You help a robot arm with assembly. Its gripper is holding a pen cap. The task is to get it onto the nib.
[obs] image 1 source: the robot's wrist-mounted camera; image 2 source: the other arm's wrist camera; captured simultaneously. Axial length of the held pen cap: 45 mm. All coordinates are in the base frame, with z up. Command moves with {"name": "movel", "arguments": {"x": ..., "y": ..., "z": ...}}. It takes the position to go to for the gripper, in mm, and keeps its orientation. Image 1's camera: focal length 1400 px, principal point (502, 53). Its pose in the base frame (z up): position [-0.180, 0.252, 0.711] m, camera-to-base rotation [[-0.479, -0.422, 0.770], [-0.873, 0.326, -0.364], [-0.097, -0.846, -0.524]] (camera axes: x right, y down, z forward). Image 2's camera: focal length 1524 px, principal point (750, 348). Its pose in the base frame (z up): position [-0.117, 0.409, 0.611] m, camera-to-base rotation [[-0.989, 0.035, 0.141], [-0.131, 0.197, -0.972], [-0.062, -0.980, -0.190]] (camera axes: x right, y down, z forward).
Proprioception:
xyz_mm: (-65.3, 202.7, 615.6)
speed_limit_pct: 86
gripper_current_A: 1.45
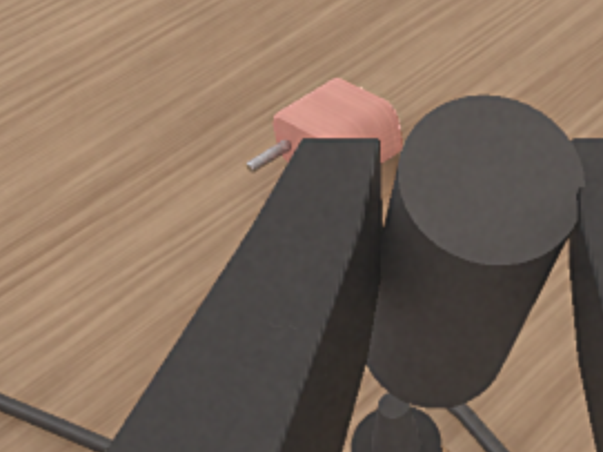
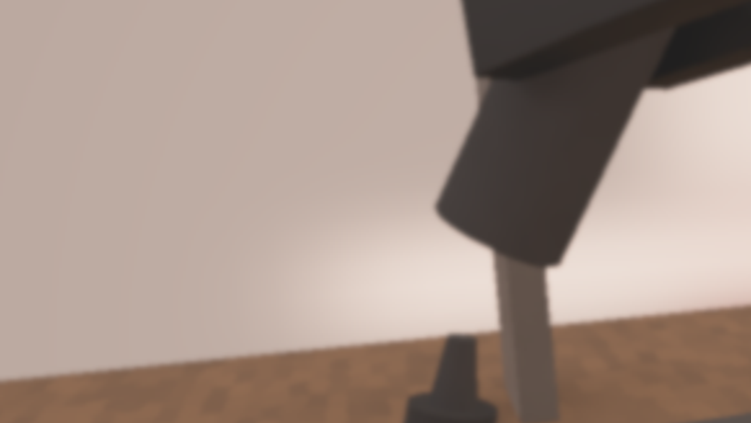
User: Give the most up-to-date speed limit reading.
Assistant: 86%
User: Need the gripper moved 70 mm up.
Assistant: {"name": "movel", "arguments": {"x": -65.3, "y": 202.7, "z": 685.6}}
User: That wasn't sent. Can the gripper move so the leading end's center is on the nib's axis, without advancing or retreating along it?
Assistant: {"name": "movel", "arguments": {"x": -63.9, "y": 208.3, "z": 615.9}}
